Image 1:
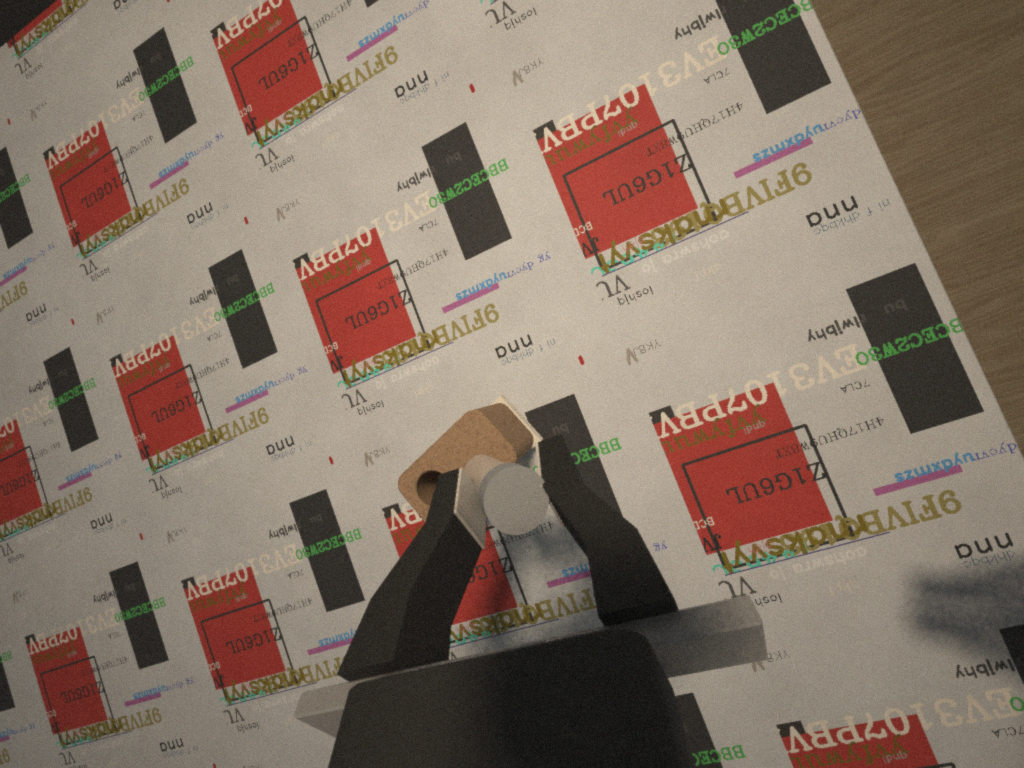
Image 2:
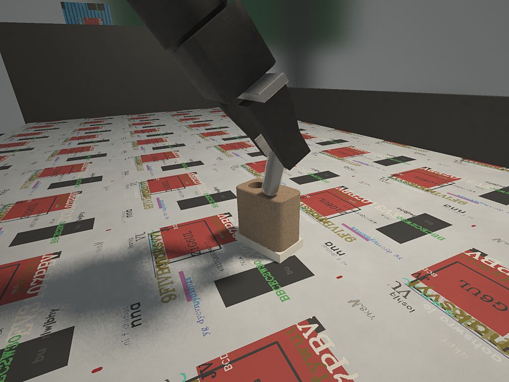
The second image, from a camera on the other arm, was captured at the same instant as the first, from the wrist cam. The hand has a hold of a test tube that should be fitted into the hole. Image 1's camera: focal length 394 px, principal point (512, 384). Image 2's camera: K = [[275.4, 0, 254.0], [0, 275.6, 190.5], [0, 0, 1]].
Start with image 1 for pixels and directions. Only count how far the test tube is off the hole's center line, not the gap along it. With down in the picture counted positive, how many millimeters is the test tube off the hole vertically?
-12.1 mm
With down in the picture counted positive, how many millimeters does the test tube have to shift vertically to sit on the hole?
12.1 mm
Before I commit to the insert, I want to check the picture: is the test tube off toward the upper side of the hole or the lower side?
It's off toward the upper side in the picture.
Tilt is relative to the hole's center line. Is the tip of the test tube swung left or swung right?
It's swung left.
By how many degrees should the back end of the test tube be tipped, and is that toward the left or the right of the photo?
24.9°, toward the left.
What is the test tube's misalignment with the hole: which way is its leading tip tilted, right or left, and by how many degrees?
Left, 24.9 degrees
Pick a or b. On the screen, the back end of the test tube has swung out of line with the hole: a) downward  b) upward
b
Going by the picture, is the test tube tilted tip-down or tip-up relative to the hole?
tip-down
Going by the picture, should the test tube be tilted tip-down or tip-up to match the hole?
tip-up
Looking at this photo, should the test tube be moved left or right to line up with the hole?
It should be moved left.
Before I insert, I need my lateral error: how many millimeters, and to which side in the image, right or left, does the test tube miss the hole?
29.5 mm, right
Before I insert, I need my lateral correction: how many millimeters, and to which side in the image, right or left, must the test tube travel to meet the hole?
29.5 mm, left
